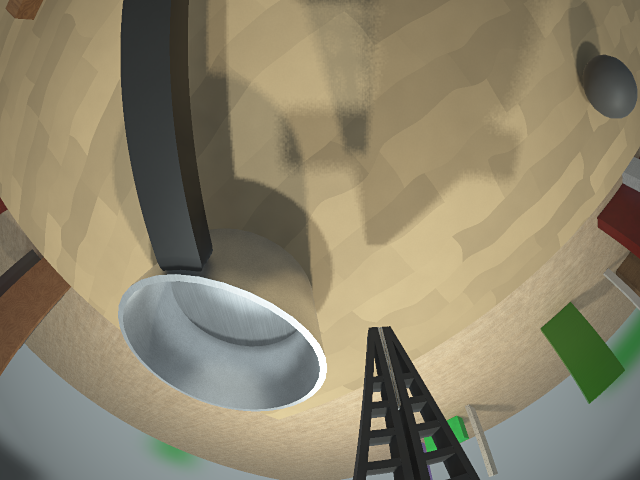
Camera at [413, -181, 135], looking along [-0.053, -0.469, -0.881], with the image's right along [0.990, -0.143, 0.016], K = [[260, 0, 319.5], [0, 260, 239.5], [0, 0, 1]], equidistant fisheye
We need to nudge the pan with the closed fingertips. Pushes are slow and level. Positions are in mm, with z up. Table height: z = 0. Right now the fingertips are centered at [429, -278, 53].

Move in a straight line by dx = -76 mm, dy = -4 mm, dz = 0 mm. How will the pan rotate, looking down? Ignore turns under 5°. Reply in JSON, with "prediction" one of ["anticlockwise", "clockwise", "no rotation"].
{"prediction": "no rotation"}

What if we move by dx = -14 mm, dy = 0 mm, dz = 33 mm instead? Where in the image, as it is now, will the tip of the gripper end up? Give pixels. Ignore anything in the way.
[358, 395]

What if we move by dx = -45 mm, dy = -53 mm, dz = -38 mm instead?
[307, 346]
